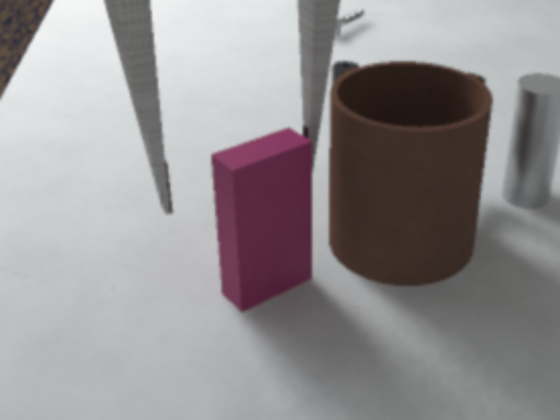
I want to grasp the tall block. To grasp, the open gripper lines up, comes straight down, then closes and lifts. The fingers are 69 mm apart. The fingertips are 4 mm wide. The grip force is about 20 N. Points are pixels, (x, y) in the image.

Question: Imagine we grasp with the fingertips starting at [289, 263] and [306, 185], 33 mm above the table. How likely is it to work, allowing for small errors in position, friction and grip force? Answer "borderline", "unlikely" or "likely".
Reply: borderline
